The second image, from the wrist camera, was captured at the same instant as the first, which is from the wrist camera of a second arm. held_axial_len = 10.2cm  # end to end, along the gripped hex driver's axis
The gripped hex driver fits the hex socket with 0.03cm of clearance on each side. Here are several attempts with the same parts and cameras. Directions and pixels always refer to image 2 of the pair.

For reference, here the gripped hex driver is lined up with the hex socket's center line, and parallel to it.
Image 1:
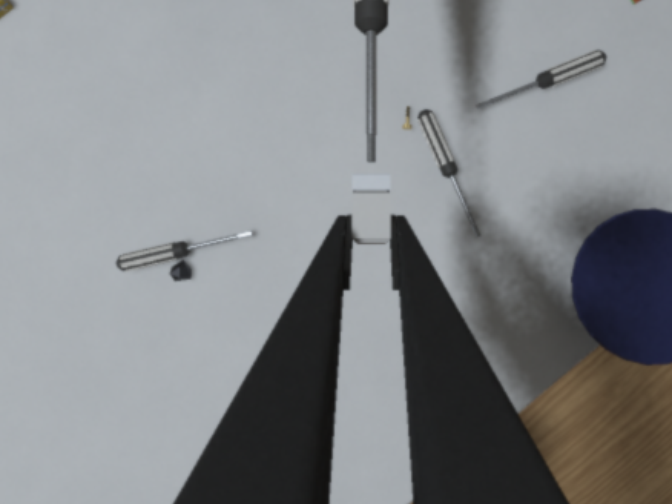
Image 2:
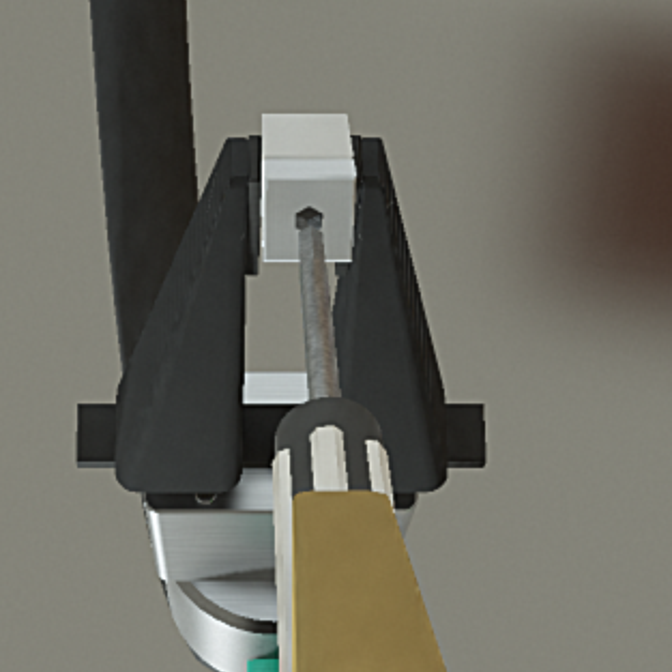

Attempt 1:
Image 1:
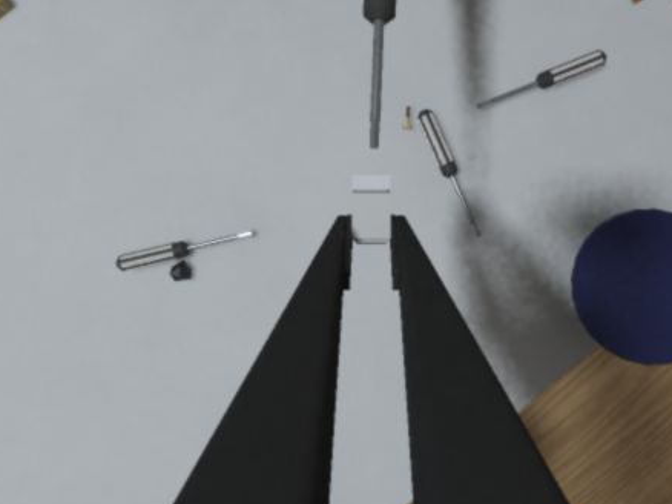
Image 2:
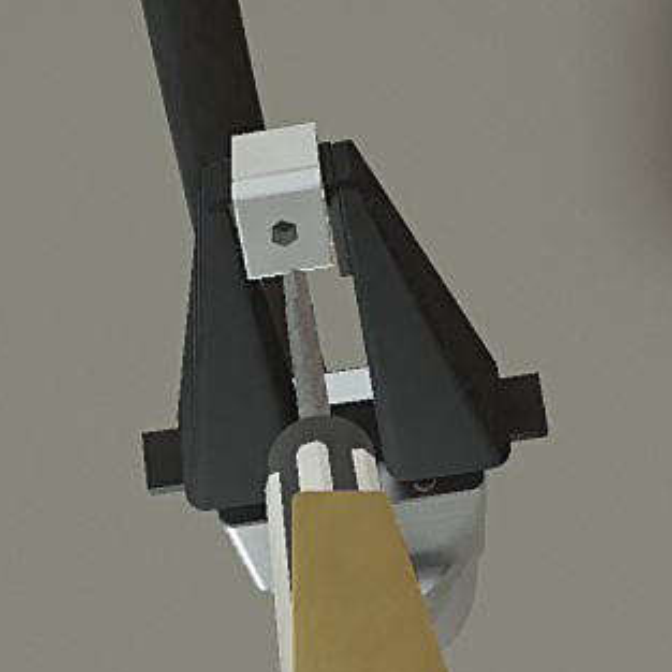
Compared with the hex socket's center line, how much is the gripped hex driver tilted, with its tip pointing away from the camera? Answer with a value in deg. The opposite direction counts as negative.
4
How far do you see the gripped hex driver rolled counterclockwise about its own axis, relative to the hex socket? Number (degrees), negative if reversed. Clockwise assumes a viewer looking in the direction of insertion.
0
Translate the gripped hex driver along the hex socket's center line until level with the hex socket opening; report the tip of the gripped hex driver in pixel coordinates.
(293, 247)
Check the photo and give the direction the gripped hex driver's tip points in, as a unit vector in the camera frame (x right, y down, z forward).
[-0.03, -0.53, 0.85]

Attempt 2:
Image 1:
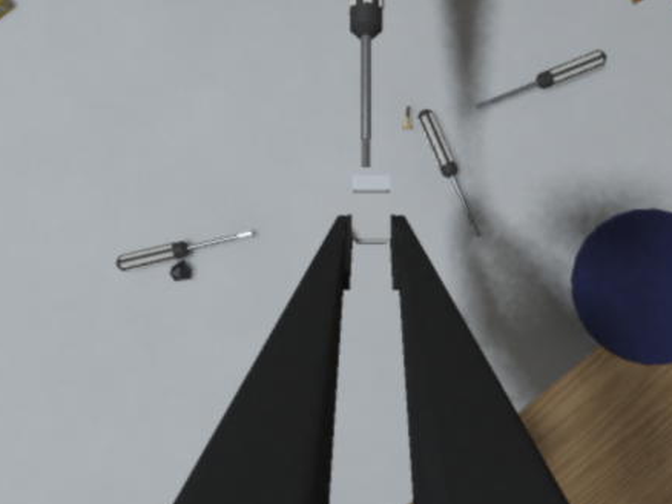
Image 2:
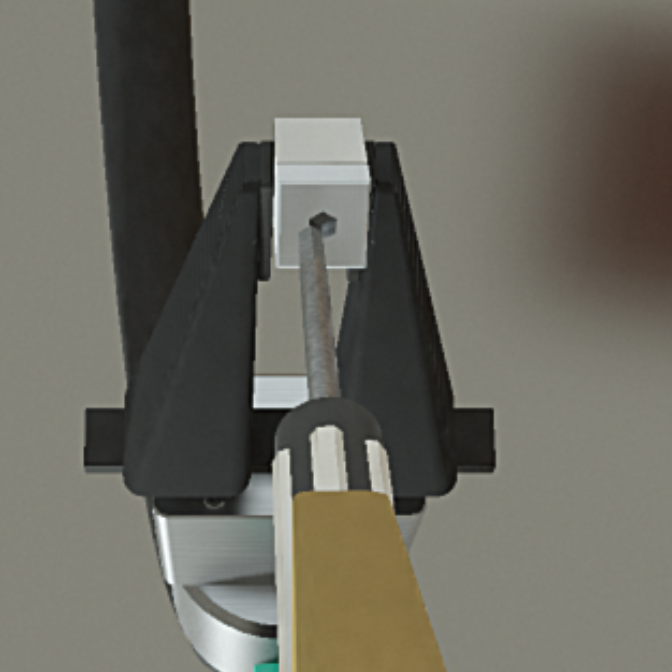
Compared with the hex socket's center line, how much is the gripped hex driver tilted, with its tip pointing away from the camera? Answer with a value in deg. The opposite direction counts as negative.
0
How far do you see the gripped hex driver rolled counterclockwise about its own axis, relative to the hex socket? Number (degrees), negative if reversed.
0
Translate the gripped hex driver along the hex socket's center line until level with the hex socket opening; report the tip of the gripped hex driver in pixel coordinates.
(309, 225)
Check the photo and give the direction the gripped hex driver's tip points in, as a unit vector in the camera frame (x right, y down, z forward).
[0.00, -0.59, 0.81]

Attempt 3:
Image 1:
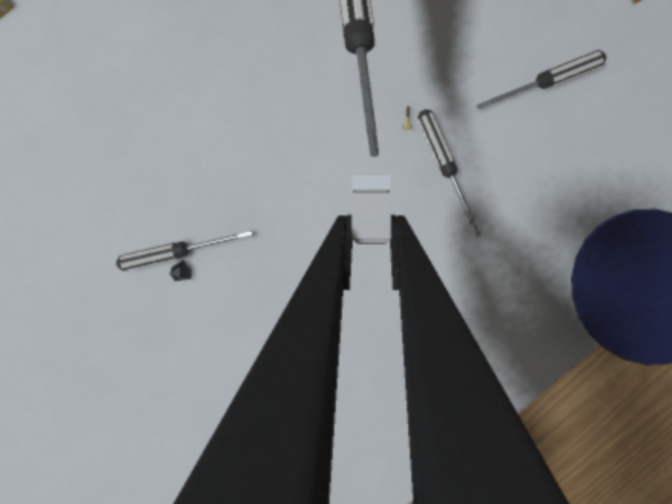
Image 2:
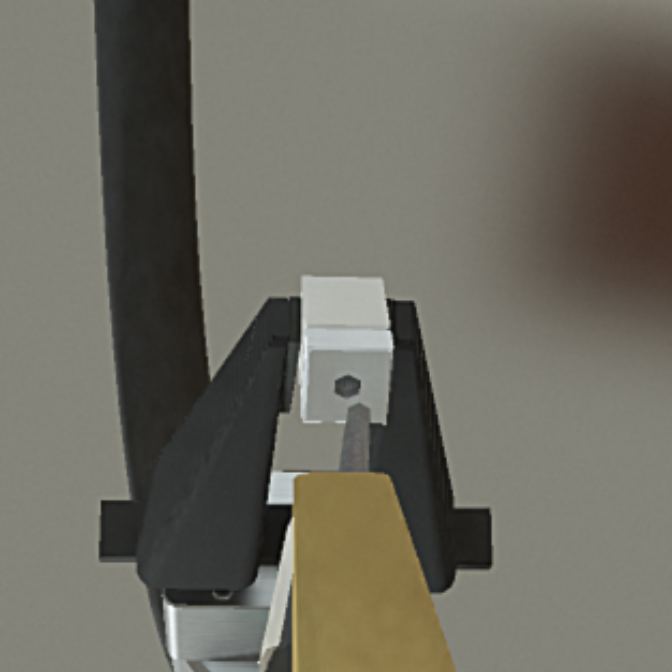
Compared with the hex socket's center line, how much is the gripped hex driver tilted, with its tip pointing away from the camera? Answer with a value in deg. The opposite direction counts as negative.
19
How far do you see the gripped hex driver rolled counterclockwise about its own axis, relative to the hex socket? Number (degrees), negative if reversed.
2
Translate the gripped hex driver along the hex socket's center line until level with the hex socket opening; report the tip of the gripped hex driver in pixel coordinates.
(355, 385)
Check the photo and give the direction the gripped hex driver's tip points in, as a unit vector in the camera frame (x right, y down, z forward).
[0.10, -0.30, 0.95]
